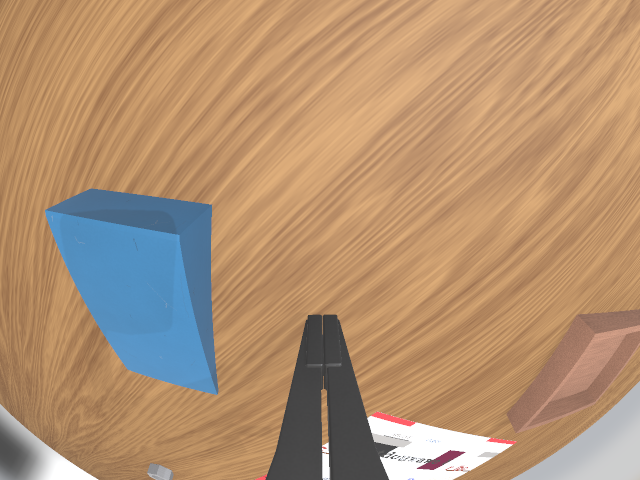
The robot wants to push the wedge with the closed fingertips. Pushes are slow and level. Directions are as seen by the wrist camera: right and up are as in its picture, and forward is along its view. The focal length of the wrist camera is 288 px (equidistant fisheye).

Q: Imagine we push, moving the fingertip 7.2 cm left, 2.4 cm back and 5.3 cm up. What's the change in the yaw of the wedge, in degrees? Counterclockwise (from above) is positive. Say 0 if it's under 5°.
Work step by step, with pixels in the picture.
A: The push goes from (322, 327) to (122, 190).
In the picture, it goes mostly left.
The center of mass is at (141, 294).
The push's line passes above the center of mass.
Pushing left, above the center of mass, turns it counterclockwise.
Answer: 38

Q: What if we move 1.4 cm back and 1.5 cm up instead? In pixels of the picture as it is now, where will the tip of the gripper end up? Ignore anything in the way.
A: (322, 296)

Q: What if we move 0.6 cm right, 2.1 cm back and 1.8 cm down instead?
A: (340, 391)
